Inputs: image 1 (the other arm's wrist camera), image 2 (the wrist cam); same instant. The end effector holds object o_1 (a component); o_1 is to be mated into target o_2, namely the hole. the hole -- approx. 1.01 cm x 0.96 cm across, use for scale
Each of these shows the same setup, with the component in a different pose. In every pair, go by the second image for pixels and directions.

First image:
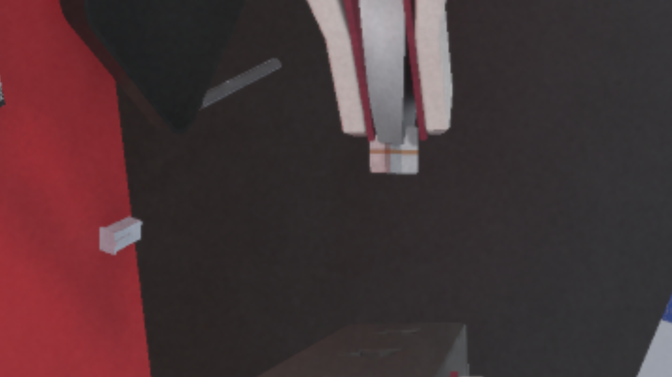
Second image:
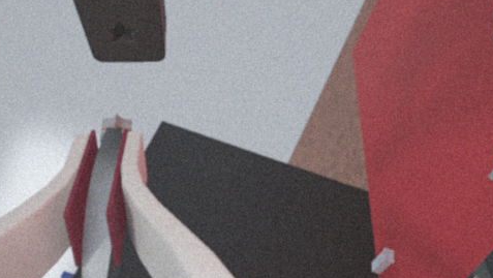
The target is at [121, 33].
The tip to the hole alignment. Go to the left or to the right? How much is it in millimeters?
0.7 mm left

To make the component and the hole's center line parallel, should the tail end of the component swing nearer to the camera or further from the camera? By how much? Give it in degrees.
2 degrees further

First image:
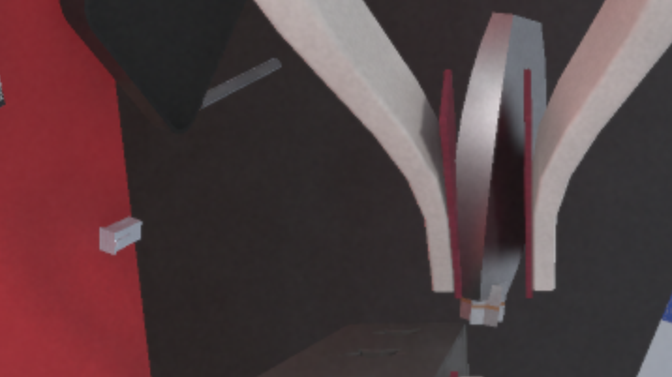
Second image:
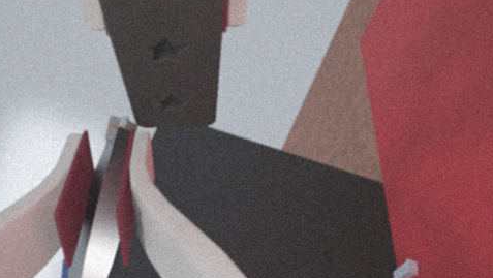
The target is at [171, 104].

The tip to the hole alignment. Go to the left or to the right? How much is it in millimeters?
14.1 mm right

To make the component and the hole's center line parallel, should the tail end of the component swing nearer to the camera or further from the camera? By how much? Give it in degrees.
7 degrees further

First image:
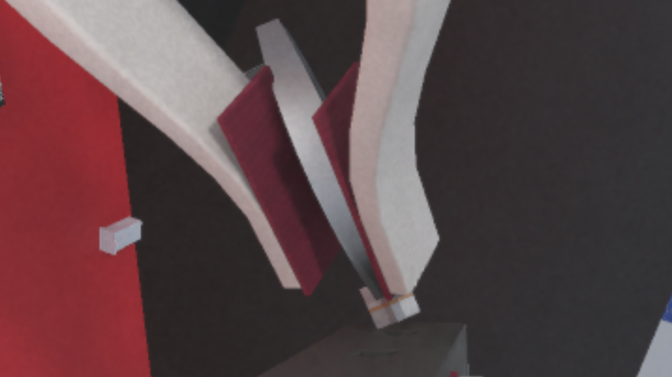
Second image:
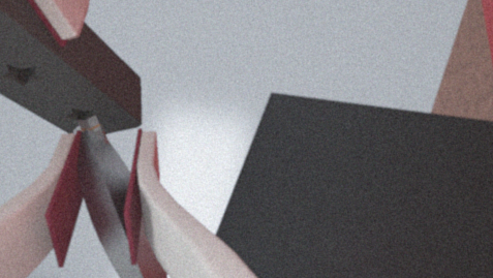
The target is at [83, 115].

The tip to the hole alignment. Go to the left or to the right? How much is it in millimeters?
1.2 mm left

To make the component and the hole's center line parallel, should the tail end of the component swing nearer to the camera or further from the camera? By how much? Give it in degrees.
12 degrees further

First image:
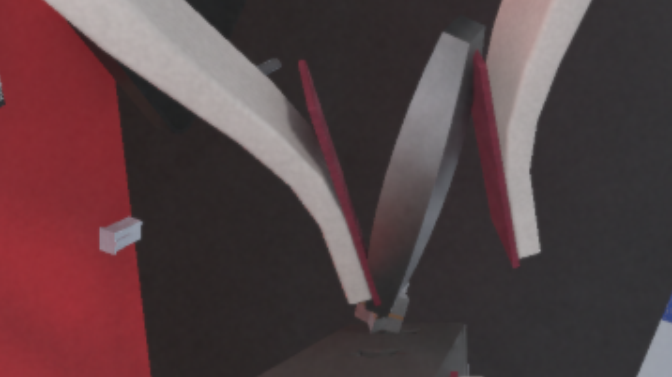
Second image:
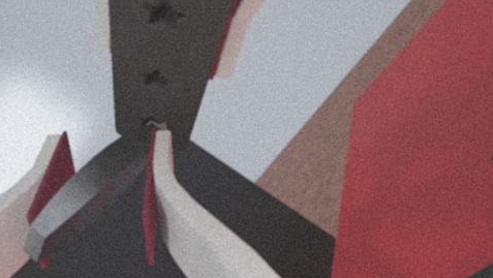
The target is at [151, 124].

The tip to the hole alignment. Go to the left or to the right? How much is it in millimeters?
3.5 mm left

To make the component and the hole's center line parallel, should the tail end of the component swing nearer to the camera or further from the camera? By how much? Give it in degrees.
28 degrees further

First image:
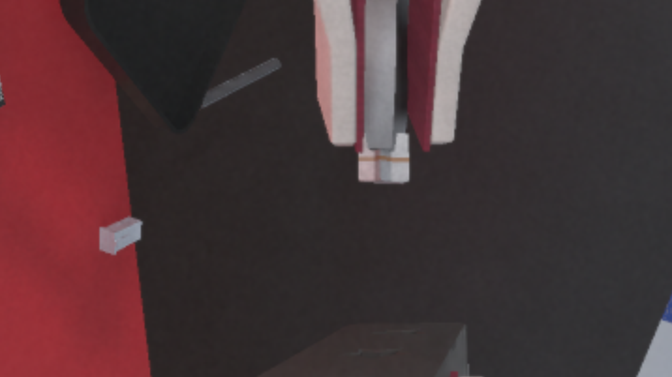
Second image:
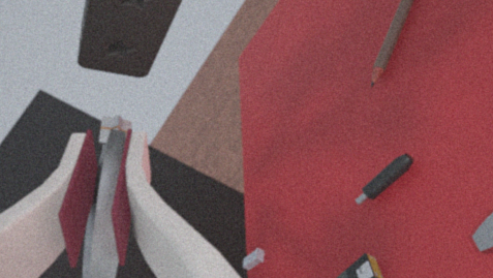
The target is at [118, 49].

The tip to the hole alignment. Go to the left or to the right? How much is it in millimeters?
1.2 mm left

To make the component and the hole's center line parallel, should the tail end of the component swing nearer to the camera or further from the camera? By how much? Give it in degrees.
2 degrees nearer
